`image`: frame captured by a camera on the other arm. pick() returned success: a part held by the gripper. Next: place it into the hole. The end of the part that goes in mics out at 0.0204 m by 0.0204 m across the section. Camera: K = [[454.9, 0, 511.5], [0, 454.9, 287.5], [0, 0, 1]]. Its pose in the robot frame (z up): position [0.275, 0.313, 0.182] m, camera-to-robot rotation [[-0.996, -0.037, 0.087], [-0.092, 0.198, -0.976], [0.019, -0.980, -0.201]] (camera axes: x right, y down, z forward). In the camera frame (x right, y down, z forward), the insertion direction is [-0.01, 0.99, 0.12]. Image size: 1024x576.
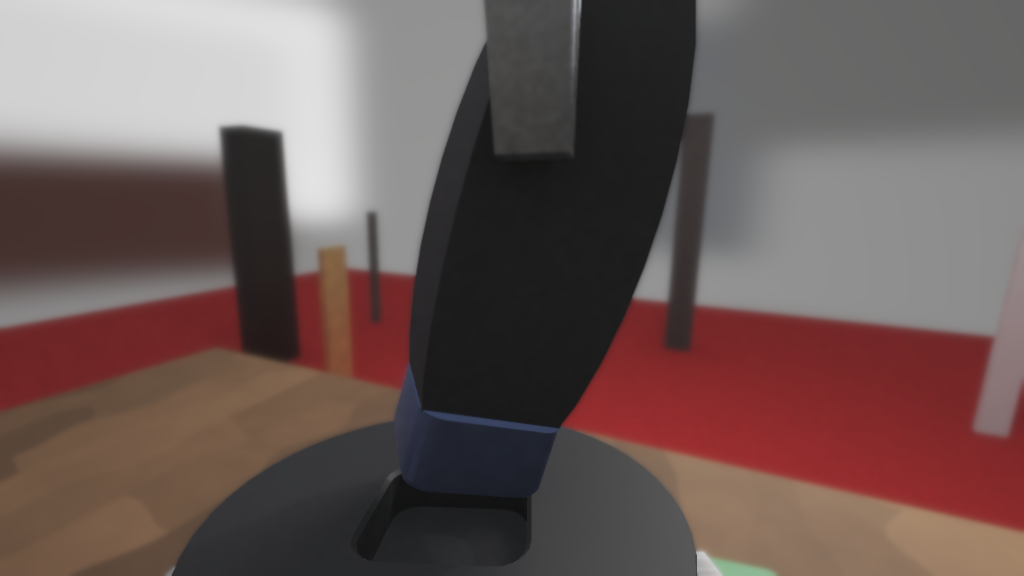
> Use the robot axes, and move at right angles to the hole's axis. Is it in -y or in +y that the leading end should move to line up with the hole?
+y

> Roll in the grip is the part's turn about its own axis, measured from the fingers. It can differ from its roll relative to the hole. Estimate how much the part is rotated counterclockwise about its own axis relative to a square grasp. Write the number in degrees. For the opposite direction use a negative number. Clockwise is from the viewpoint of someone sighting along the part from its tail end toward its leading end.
31

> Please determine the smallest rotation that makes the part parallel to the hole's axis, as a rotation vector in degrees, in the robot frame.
[-1, 16, 1]

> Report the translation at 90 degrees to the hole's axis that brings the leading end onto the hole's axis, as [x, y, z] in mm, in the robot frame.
[0.4, 5.2, 0.4]

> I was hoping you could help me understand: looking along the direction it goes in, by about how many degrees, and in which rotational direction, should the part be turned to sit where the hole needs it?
21° clockwise

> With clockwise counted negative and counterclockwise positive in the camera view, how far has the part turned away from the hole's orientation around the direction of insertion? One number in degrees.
+21°

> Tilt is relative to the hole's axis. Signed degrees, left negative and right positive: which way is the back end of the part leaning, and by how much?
+16°

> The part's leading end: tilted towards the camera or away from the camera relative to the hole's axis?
away

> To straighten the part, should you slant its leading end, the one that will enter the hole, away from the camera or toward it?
toward

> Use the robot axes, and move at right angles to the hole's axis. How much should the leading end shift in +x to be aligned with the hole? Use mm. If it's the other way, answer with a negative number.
0.4

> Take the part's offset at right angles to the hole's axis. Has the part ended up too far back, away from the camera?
Yes

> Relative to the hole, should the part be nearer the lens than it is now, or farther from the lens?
Nearer

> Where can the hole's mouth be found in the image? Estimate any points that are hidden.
[451, 506]

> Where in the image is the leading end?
[461, 454]

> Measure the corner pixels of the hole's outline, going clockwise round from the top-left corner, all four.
[398, 465], [527, 469], [525, 564], [345, 556]

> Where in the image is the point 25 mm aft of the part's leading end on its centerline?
[507, 300]

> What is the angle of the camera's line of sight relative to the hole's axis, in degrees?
58

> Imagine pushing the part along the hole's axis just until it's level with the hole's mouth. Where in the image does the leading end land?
[461, 486]

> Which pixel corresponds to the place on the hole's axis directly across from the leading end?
[450, 472]

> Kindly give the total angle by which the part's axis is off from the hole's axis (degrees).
16
